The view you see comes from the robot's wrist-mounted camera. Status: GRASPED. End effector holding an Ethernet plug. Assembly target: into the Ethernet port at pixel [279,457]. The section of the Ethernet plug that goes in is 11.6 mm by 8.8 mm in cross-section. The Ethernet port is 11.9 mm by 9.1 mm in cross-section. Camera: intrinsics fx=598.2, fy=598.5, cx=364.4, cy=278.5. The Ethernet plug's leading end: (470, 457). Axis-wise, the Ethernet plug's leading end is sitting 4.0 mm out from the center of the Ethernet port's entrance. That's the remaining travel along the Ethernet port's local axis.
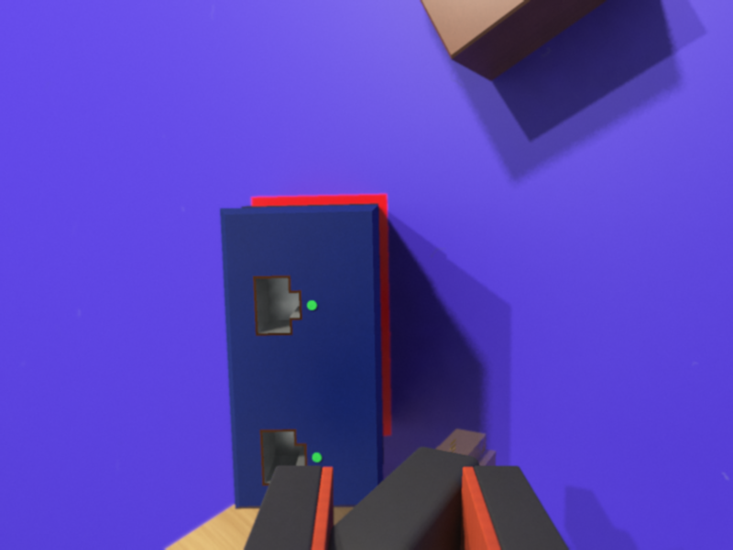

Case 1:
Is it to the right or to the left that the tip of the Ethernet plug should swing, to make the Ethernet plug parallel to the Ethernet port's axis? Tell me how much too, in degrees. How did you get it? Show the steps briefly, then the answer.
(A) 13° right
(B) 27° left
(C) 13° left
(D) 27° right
Tip at (470, 457)
30 mm back along its center line: (418, 519)
If it were straight, that would be at (500, 532)
The difference has a component of 79.7 px to the left
At about 5.95 px/mm, that's 79.7 / 5.95 = 13.4 mm
Its back end leans asin(13.4 / 30) = 27° that way, so its tip points to the right
=> B
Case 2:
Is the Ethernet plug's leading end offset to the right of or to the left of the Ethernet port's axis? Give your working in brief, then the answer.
Tip at (470, 457), Ethernet port at (279, 457)
Gap along the axis ≈ 4.0 mm
Pushed straight in, it lands at (467, 449)
Its miss has a component of 188.7 px to the right
Scale that way ≈ 4.49 px/mm
Offset = 188.7 / 4.49 = 42.0 mm
=> right
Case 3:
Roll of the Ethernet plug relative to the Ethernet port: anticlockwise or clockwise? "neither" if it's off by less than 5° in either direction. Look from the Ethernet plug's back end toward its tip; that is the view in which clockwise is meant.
neither
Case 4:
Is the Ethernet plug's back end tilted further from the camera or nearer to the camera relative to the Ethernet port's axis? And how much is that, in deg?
nearer, 1°
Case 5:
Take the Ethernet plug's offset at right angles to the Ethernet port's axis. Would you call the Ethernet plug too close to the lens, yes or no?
Yes
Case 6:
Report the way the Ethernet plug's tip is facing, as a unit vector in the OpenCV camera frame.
[0.46, -0.10, 0.88]
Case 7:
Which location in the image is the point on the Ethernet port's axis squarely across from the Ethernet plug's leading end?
(276, 465)
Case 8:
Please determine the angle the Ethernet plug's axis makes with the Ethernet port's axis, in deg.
27°
